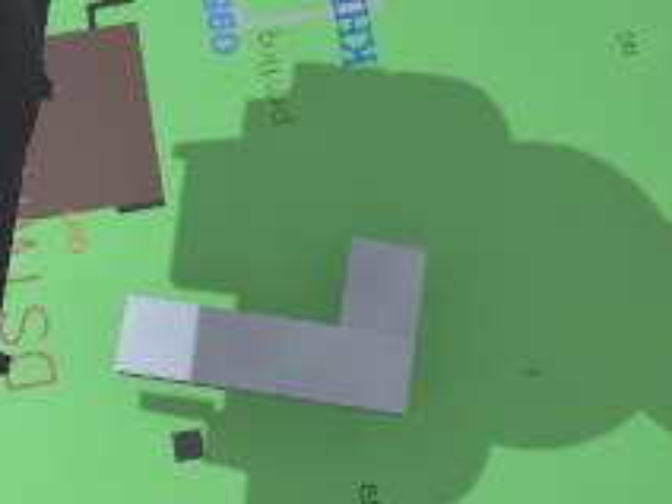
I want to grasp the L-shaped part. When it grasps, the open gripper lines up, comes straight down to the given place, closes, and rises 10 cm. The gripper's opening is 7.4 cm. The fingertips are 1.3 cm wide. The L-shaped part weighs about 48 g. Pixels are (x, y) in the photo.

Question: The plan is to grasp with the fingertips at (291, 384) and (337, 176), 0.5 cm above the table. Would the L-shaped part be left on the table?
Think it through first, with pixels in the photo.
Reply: Way in: a finger hits the L-shaped part at (307, 391).
Answer: Yes
